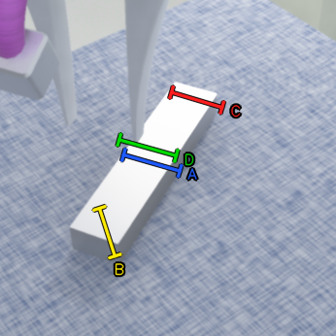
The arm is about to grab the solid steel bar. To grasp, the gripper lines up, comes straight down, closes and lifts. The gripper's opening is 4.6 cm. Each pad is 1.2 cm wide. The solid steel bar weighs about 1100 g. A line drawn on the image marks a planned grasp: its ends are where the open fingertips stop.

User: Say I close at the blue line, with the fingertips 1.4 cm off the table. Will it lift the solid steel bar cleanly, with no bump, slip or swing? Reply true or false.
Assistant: true
